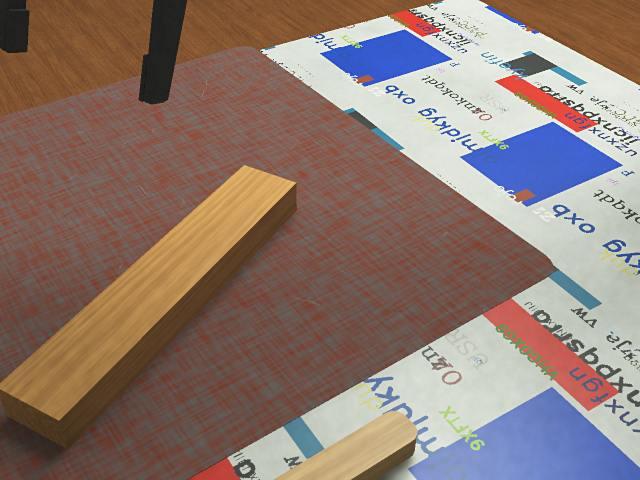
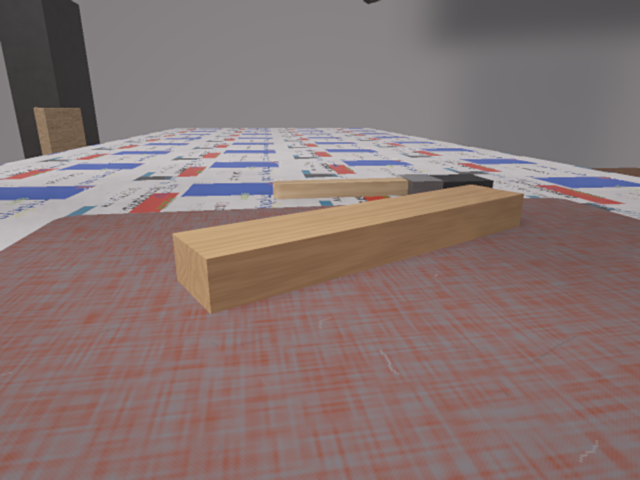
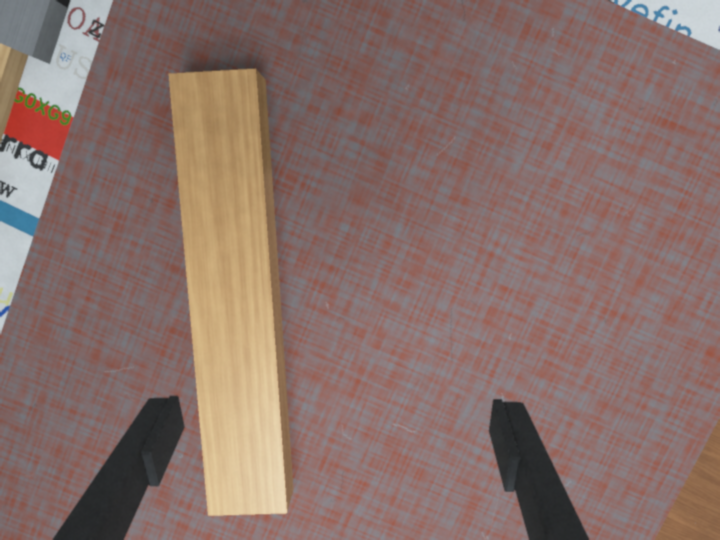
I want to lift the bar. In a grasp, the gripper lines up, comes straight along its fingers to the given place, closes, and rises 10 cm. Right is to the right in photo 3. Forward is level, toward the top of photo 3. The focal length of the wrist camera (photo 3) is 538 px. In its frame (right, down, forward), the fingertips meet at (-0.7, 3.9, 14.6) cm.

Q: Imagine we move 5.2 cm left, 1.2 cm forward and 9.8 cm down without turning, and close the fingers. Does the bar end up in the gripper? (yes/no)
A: yes

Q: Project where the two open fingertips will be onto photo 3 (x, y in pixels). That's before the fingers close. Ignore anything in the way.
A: (143, 302) and (328, 303)

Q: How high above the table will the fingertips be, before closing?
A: 1.2 cm

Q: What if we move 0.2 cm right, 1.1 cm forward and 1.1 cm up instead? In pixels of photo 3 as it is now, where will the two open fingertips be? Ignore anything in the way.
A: (172, 387) and (509, 390)

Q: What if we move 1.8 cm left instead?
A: (117, 410) and (423, 413)

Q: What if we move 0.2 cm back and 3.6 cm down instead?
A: (219, 376) and (467, 379)

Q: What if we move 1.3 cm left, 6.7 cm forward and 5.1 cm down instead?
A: (187, 172) and (426, 172)
